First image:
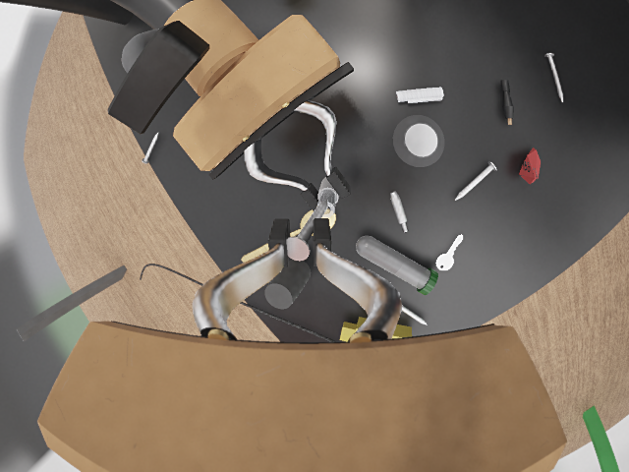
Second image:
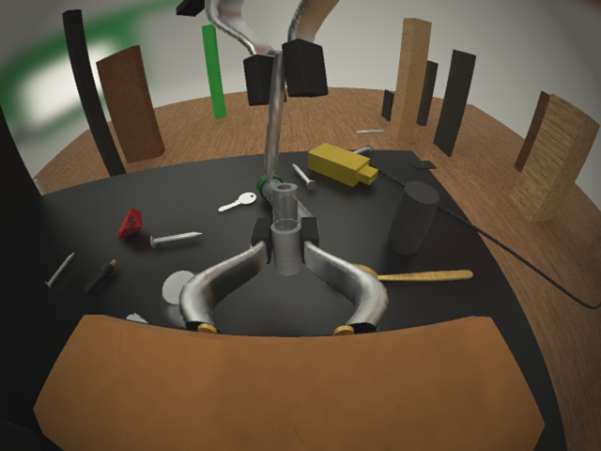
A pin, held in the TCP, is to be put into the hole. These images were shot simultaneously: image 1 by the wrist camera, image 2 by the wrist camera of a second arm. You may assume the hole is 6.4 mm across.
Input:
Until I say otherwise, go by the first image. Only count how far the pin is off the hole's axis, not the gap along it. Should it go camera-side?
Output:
No.
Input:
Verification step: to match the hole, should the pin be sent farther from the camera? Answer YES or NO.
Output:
YES
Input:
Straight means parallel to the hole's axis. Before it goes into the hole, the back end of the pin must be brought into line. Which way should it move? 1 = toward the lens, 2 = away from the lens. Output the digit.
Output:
1
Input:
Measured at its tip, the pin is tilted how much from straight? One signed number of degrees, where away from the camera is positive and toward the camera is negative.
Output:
-2°
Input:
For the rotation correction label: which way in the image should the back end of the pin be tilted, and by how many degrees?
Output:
Right, 10°
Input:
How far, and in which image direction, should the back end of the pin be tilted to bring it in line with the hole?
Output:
10° to the right
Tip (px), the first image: [326, 200]
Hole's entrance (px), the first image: [325, 209]
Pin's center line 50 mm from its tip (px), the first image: [297, 246]
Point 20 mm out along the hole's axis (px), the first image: [322, 225]
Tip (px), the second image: [269, 183]
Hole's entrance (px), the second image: [284, 187]
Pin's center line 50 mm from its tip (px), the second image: [281, 58]
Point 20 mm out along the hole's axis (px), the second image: [282, 142]
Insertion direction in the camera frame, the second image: [0.01, 0.88, 0.48]
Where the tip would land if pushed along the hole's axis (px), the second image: [269, 192]
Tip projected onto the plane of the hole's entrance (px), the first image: [327, 197]
